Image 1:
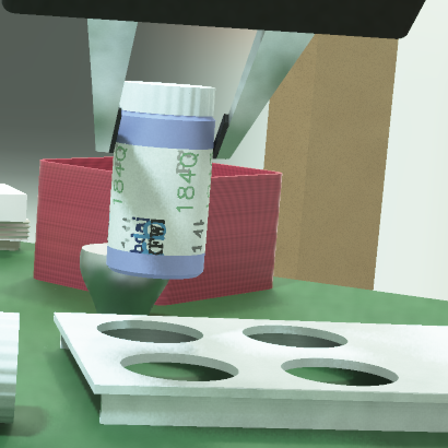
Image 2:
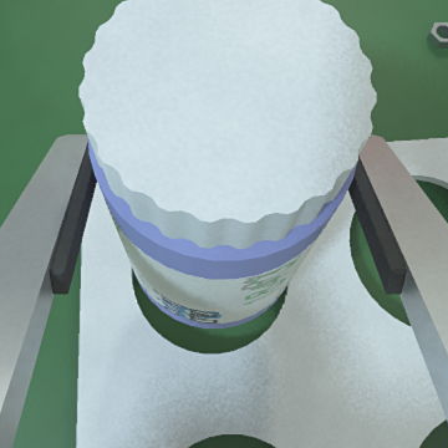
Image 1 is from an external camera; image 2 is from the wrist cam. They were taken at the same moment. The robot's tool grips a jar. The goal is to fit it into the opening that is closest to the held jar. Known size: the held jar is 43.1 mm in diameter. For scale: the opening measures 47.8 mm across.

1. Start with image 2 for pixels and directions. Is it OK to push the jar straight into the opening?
Yes. It's lined up and straight, so slide it straight in.

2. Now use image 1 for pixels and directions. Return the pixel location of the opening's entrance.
(149, 331)

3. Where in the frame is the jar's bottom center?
(154, 271)

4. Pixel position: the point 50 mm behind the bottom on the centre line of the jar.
(162, 158)

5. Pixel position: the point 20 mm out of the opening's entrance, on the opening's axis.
(153, 287)

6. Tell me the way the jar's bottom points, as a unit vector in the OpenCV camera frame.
[-0.07, 0.98, 0.17]

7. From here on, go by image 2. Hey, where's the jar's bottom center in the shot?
(212, 240)

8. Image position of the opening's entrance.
(210, 266)

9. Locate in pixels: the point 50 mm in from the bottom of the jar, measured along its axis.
(219, 166)

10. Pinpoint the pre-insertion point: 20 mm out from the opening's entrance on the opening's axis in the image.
(211, 249)

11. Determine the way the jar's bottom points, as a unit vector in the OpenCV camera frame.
[0.00, 0.52, 0.85]

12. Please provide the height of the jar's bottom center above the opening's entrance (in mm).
26.9 mm

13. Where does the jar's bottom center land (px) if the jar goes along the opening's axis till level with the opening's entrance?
(210, 264)

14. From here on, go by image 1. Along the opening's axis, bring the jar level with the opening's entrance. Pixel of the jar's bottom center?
(150, 331)
